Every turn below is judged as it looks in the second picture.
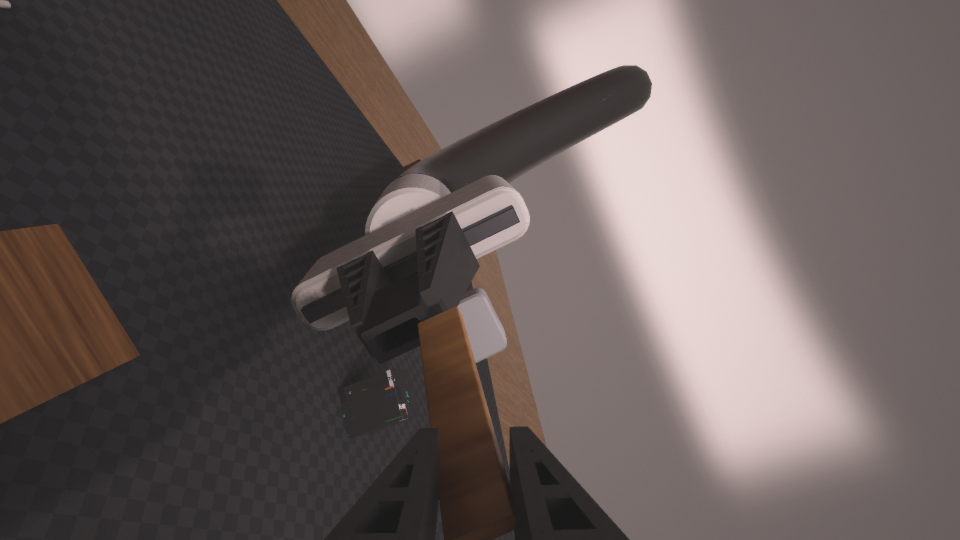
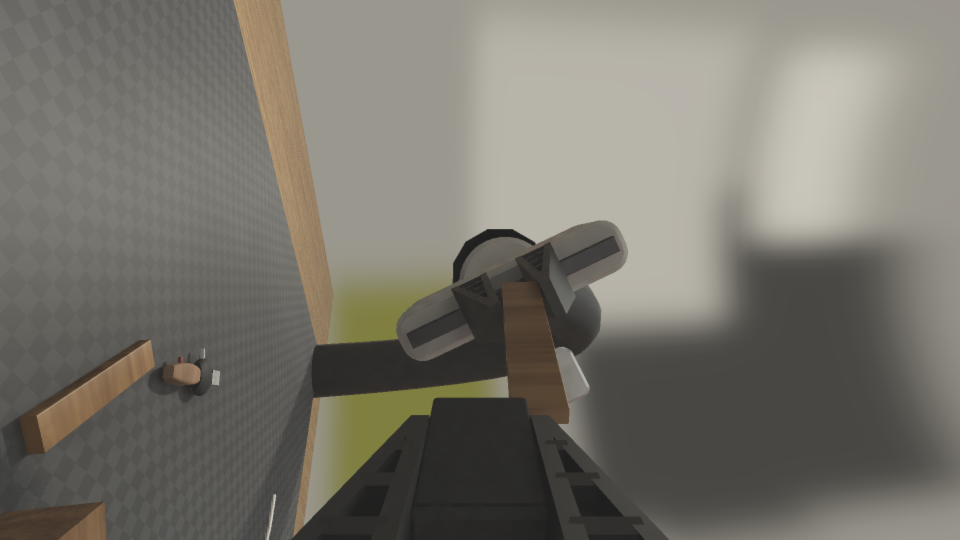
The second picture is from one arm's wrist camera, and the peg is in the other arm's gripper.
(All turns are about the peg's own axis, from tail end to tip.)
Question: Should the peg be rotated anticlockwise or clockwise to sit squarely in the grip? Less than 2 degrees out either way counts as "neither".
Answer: Anticlockwise
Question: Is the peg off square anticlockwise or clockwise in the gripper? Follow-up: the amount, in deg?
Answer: 22 degrees clockwise
